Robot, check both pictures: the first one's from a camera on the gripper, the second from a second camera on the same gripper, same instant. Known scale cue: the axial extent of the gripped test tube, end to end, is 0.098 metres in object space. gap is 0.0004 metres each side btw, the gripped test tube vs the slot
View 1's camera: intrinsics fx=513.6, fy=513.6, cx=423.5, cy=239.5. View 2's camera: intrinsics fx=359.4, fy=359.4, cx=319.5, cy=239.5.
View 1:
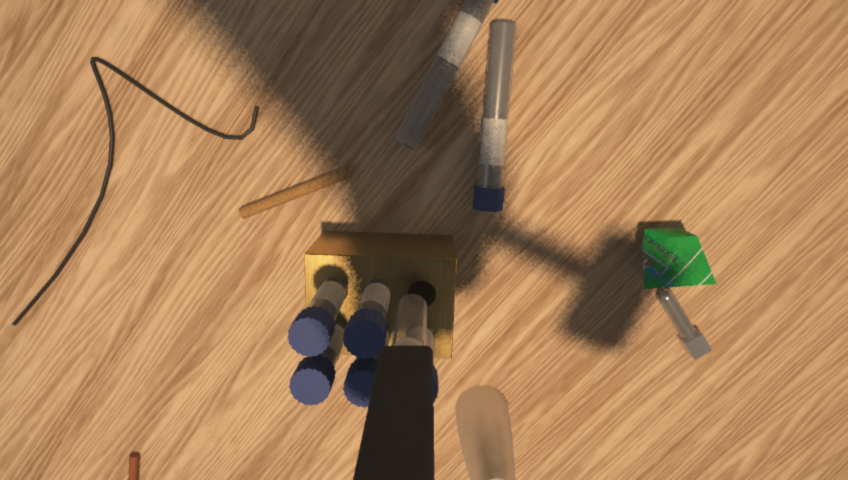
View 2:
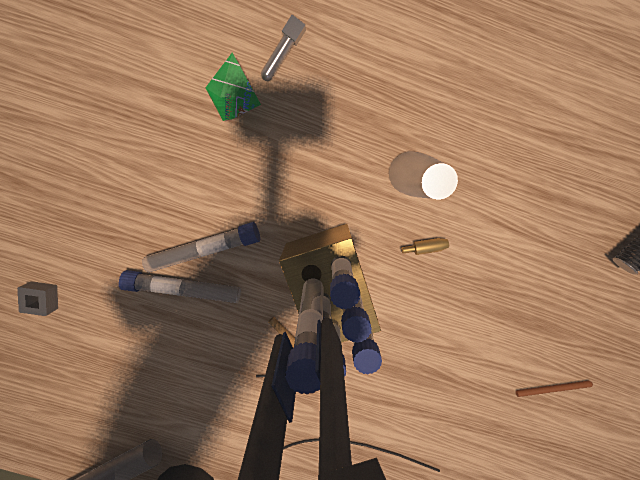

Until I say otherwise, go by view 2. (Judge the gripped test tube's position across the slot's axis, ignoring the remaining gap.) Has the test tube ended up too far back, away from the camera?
Yes
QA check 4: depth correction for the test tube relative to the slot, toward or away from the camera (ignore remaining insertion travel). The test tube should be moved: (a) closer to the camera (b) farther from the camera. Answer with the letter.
a
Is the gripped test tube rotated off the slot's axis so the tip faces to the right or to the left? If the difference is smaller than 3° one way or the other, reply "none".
none
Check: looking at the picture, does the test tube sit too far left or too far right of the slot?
Too far right
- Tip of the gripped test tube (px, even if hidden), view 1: [412, 306]
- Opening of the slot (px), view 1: [421, 294]
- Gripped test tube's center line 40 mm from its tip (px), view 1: [409, 344]
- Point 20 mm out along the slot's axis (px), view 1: [421, 309]
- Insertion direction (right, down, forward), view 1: [0.01, -0.25, 0.97]
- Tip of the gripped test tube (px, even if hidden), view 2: [313, 287]
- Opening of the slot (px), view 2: [311, 274]
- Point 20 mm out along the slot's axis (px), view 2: [310, 284]
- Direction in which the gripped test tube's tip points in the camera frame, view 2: [0.01, -0.25, 0.97]
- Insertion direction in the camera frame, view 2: [0.01, -0.25, 0.97]
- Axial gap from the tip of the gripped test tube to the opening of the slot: 16 mm
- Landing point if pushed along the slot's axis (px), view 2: [313, 279]
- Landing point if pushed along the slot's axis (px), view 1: [413, 294]
